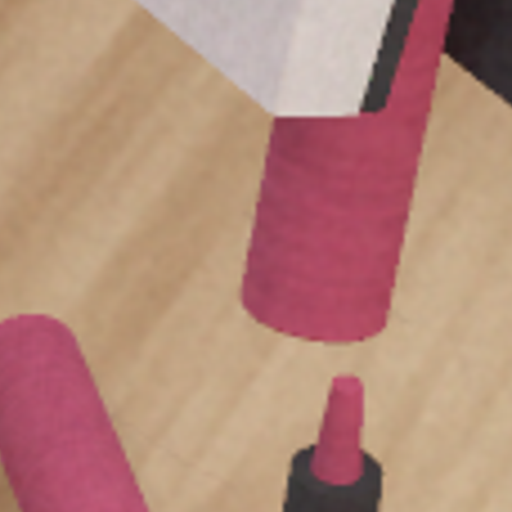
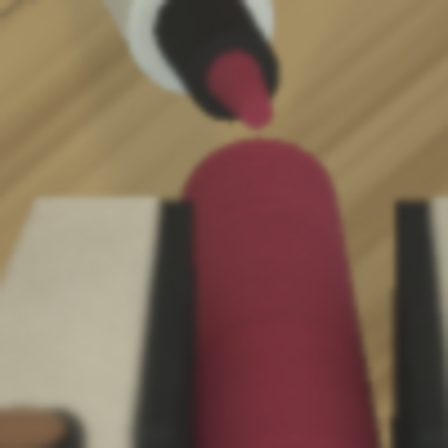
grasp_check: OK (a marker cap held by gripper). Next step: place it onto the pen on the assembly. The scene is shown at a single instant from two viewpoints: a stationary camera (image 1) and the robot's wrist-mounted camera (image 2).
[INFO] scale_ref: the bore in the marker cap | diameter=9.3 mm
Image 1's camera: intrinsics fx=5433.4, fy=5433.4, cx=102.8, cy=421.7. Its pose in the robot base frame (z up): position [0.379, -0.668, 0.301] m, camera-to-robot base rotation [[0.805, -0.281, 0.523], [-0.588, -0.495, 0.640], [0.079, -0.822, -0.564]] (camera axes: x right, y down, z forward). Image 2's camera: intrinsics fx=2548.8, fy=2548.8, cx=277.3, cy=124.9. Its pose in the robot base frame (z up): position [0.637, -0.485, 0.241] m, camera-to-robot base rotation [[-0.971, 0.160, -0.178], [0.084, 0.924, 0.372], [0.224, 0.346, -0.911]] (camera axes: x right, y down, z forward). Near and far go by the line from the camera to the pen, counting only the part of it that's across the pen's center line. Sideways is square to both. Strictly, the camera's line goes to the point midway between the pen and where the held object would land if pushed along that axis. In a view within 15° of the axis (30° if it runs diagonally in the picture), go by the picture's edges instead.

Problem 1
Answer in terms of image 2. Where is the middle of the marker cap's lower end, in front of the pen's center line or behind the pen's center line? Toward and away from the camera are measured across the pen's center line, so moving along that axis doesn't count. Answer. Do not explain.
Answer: Behind
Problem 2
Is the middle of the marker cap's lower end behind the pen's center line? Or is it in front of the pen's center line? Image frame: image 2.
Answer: Behind
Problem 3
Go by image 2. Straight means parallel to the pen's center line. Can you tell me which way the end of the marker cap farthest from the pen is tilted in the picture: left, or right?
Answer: Left
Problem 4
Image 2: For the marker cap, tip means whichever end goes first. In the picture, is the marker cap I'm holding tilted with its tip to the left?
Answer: No
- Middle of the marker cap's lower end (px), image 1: x=312, y=312
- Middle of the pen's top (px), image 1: x=347, y=383
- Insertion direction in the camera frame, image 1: [-0.08, 0.82, 0.56]
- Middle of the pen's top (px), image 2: x=257, y=113
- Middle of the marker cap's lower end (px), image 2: x=258, y=206
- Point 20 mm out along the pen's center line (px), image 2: x=325, y=221
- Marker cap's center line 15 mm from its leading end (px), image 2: x=271, y=315
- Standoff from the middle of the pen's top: 2.5 mm
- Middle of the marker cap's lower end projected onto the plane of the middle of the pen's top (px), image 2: x=250, y=193
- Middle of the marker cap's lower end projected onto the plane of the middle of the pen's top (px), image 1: x=309, y=340
